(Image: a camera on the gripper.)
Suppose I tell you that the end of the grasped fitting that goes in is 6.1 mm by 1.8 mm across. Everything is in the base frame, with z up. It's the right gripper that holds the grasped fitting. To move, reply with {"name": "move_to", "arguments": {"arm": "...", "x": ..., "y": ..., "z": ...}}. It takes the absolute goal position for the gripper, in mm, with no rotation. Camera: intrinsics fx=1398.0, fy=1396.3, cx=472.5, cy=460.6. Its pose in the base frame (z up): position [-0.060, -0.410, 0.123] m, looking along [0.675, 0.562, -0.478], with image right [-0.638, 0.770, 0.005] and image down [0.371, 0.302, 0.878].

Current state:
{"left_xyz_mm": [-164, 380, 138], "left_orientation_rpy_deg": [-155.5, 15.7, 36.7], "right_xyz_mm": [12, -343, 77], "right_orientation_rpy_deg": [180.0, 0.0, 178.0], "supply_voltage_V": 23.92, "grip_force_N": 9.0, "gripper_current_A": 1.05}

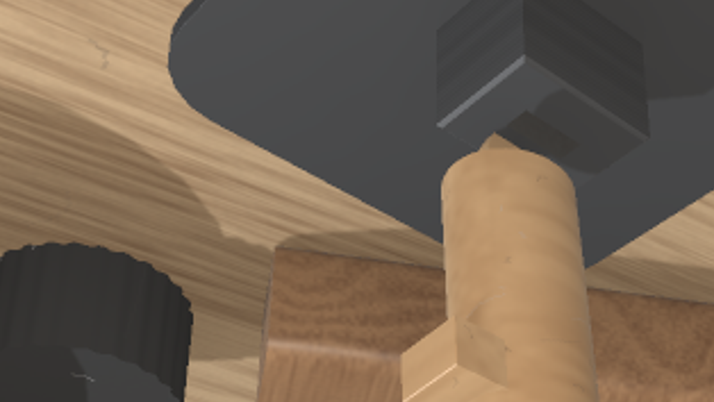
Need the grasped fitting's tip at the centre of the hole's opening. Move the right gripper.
{"name": "move_to", "arguments": {"arm": "right", "x": 9, "y": -341, "z": 77}}

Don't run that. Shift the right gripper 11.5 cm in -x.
{"name": "move_to", "arguments": {"arm": "right", "x": -103, "y": -343, "z": 77}}
